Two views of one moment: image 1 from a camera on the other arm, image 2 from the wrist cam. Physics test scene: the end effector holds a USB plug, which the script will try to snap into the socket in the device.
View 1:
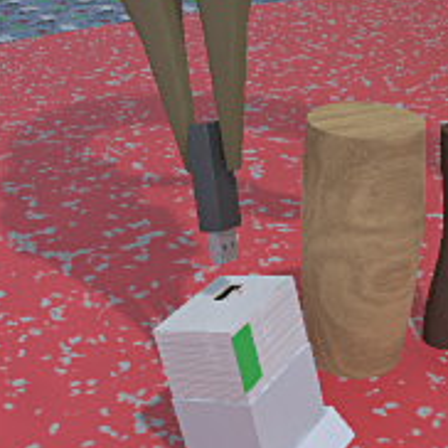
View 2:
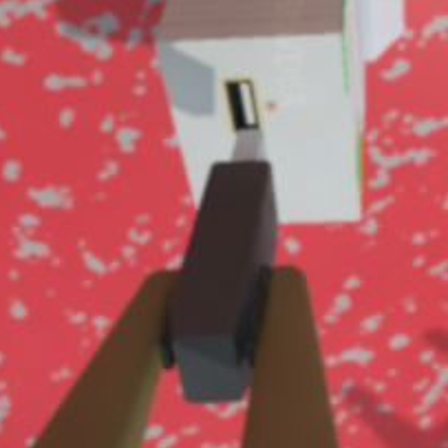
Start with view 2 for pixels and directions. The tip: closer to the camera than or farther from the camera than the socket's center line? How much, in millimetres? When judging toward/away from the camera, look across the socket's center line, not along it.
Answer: Farther, 0.2 mm
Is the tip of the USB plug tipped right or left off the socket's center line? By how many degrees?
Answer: Right, 3°
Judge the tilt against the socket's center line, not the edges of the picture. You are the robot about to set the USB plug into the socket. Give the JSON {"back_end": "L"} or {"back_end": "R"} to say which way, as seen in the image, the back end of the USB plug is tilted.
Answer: {"back_end": "L"}
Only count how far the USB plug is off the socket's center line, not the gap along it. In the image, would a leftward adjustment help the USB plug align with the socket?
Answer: Yes
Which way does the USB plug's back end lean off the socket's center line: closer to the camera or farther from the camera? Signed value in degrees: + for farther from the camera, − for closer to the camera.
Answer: -11
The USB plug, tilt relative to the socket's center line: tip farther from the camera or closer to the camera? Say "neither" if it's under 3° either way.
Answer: Farther
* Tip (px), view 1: [225, 261]
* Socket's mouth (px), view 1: [227, 292]
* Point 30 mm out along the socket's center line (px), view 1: [207, 217]
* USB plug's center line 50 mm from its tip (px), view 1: [206, 124]
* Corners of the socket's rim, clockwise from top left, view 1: [213, 299], [230, 285], [242, 285], [225, 300]
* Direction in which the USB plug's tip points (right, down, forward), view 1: [0.15, 0.93, 0.33]
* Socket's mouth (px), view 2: [242, 106]
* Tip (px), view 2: [254, 158]
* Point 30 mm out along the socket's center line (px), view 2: [222, 227]
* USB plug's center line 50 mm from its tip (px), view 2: [208, 365]
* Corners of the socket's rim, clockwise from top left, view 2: [223, 80], [251, 79], [260, 132], [234, 133]
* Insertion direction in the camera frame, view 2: [0.02, -0.66, 0.75]
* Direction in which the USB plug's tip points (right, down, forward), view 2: [0.03, -0.50, 0.86]
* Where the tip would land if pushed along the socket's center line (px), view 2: [261, 110]
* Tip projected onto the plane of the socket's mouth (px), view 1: [234, 293]
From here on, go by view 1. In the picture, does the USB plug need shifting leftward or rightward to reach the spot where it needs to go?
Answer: It needs shifting leftward.
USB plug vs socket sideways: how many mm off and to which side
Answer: 2.1 mm, right
